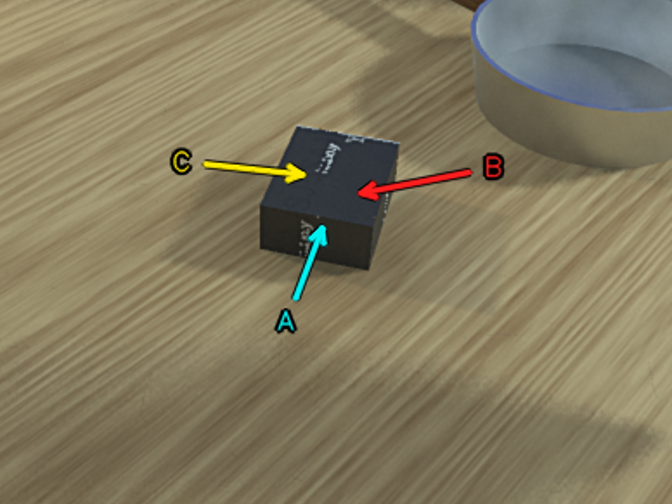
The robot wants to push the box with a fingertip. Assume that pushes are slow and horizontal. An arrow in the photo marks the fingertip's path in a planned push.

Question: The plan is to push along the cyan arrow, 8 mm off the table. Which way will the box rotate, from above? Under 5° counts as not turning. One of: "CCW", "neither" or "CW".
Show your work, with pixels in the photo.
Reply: The push goes from (295, 298) to (322, 228).
In the photo, it goes mostly up.
The center of mass is at (331, 194). Projected to the push's height, it's at (330, 204).
The push's line passes through the center of mass.
Pushing up, through the center of mass, slides it with almost no turn.
Answer: neither
